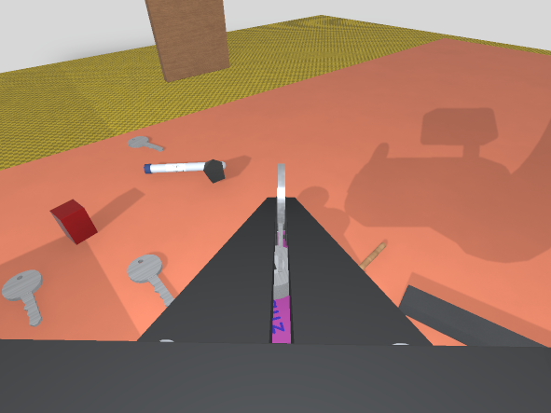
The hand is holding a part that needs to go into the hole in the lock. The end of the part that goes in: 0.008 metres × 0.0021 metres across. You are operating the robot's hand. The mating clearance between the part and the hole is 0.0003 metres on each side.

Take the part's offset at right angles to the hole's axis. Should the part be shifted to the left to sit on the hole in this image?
Yes
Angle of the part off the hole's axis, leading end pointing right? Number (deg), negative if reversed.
-1.2
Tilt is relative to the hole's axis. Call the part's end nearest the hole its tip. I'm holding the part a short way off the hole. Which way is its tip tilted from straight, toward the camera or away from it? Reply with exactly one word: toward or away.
toward
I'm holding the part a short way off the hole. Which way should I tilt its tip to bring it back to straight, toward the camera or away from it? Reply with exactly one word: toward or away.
away
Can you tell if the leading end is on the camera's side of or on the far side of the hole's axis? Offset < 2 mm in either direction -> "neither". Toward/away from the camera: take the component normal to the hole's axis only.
camera's side
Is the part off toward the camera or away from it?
toward
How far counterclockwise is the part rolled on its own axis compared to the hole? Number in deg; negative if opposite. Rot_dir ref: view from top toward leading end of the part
-15.9
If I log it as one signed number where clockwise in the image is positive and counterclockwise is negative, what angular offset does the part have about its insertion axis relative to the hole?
15.9°
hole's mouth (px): (272, 264)
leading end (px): (280, 270)
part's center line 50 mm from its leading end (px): (281, 184)
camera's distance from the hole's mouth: 18.0 cm
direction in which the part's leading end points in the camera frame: [0.01, 0.85, 0.52]
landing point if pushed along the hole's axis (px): (280, 283)
